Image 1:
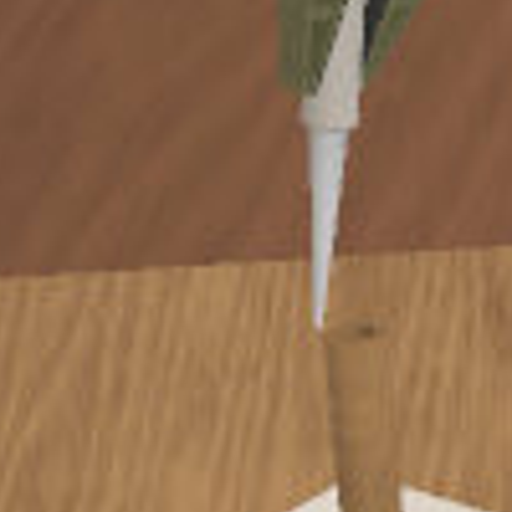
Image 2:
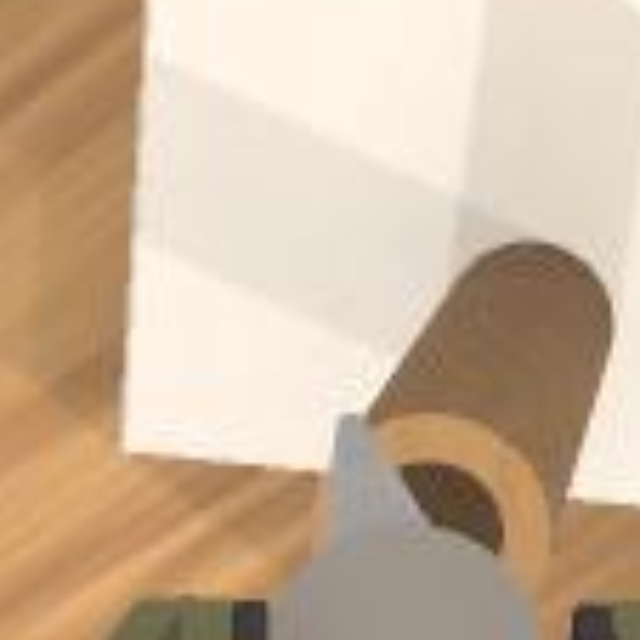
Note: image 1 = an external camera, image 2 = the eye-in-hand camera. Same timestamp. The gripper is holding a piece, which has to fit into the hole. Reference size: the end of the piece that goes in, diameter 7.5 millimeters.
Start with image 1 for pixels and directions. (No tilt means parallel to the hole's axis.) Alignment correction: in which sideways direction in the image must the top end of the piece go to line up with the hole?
Left

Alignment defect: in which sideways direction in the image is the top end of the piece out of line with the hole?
Right

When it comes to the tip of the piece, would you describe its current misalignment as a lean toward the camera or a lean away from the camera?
Toward
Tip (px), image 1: (318, 326)
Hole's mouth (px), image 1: (355, 332)
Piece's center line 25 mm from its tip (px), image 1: (324, 203)
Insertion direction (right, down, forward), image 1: [0.04, 0.90, 0.44]
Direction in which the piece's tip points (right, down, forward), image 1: [-0.08, 0.94, 0.32]
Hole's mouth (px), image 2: (429, 533)
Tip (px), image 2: (350, 426)
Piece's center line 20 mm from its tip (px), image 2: (371, 523)
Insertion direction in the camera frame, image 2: [0.17, -0.31, 0.94]
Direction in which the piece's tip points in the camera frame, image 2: [-0.01, -0.35, 0.94]
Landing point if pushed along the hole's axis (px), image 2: (355, 419)
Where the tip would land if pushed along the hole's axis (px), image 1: (318, 334)
